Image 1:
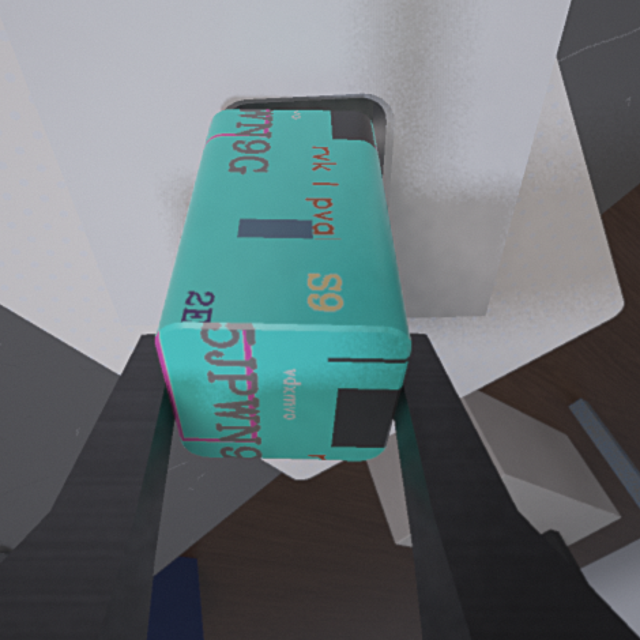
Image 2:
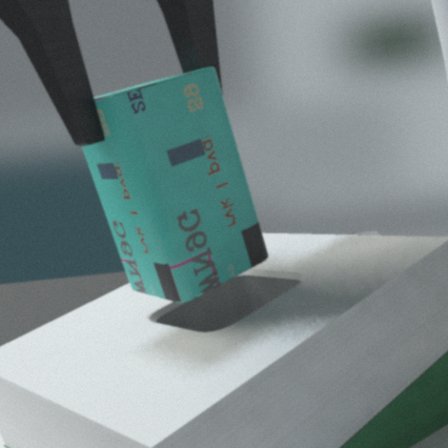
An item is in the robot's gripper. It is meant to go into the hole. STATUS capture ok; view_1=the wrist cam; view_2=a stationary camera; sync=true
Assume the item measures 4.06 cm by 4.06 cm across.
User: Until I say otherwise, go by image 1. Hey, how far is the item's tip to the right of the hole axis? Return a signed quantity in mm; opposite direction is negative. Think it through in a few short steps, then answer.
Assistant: Tip at (290, 180), hole at (307, 177)
Gap along the axis ≈ 10.9 mm
Pushed straight in, it lands at (291, 160)
Its miss has a component of 15.8 px to the left
Scale that way ≈ 3.5 px/mm
Offset = 15.8 / 3.5 = 4.5 mm
Answer: -4.5
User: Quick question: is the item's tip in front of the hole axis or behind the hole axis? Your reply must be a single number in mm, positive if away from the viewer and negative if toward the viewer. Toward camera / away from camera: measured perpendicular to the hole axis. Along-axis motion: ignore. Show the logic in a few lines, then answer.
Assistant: Image 1: tip at (290, 180), hole at (307, 177)
Image 2: tip at (200, 273), hole at (227, 296)
Let g be the gap along the axis, d the offset away from image 1's camera, and s the offset to the right in image 1
s ≈ -4.5 mm
In image 1 it looks 0.8 mm out along the axis: 0.52 g + 0.85 d + 0.02 s = 0.8
In image 2 it looks 11.2 mm out along the axis: 0.95 g - 0.28 d + 0.16 s = 11.2
Solving: g = 10.9 mm, d = -5.6 mm
Answer: -5.6
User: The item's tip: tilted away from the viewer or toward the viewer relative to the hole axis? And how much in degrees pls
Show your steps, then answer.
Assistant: Tip at (290, 180)
50 mm back along its center line: (286, 317)
If it were straight, that would be at (286, 313)
The difference has a component of 3.8 px away from the viewer
At about 3.44 px/mm, that's 3.8 / 3.44 = 1.1 mm
Its rear end leans asin(1.1 / 50) = 1° that way, so its tip points toward the viewer
Answer: 1° toward
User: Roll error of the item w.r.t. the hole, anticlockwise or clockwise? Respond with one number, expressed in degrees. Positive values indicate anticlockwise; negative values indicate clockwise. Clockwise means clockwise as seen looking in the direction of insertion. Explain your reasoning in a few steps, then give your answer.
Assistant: Across its tip, its midline runs from (217, 179) to (364, 182)
Matched to the hole, that would run from (218, 183) to (364, 178)
So it's rolled about 4° clockwise
Answer: -4
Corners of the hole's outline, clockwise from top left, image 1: (220, 108), (389, 99), (379, 235), (240, 240)
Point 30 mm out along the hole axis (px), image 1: (307, 241)
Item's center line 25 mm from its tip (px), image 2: (180, 210)
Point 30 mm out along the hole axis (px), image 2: (203, 221)
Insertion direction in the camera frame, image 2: [0.26, 0.94, 0.23]
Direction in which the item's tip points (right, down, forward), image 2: [0.25, 0.94, 0.25]
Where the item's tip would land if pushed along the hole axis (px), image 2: (209, 300)
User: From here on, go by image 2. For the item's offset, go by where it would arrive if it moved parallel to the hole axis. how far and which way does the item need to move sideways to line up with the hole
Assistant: 6.7 mm right
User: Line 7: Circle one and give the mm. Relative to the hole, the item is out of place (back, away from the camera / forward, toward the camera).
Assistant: Back, away from the camera, 2.7 mm
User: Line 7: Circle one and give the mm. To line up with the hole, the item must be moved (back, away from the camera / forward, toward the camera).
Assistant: Forward, toward the camera, 2.7 mm
